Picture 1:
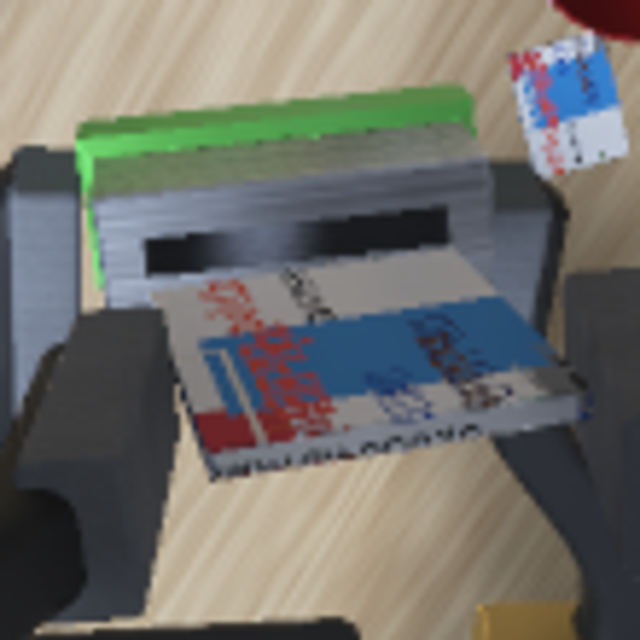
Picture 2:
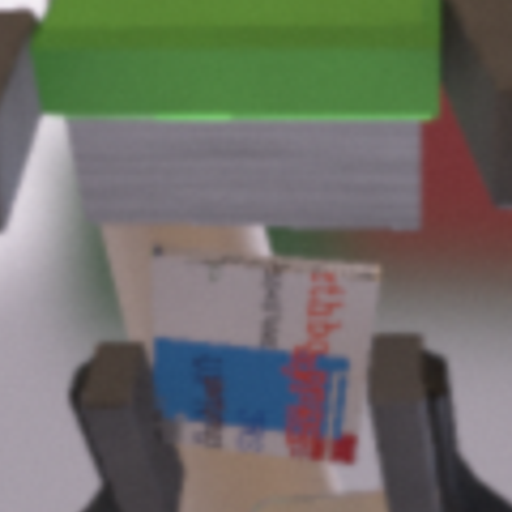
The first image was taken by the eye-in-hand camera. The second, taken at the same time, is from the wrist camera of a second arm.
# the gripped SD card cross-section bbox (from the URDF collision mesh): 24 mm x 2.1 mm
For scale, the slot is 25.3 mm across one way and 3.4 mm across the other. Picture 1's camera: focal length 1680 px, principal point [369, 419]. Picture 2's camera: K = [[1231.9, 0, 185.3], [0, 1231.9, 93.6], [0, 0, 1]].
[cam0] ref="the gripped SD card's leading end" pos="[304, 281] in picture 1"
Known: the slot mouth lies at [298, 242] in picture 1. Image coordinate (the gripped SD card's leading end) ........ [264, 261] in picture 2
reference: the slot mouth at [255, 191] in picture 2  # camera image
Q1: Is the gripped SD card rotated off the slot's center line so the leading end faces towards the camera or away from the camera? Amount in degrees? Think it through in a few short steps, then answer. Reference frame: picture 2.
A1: Leading end at [264, 261]
30 mm back along its center line: [256, 436]
If it were straight, that would be at [282, 439]
The difference has a component of 4.4 px away from the camera
At about 6.88 px/mm, that's 4.4 / 6.88 = 0.6 mm
Its tail end leans asin(0.6 / 30) = 1° that way, so its leading end points towards the camera
So: Towards, 1°

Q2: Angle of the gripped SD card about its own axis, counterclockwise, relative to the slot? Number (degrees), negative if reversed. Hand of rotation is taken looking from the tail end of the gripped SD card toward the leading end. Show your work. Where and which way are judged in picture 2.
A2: Across its leading end, its midline runs from [152, 249] to [379, 272]
Matched to the slot, that would run from [152, 249] to [379, 272]
So it's rolled about 0°
So: 0
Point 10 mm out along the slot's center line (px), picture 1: [308, 278]
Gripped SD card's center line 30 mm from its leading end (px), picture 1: [398, 423]
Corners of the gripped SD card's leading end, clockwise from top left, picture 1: [148, 290], [452, 247], [454, 272], [151, 317]
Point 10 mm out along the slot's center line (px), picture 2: [262, 262]
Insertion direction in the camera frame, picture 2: [-0.11, -0.79, -0.60]
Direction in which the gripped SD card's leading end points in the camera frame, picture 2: [0.00, -0.79, -0.62]
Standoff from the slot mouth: 9.4 mm
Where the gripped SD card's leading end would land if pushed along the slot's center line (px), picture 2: [258, 194]
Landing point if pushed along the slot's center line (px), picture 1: [294, 246]
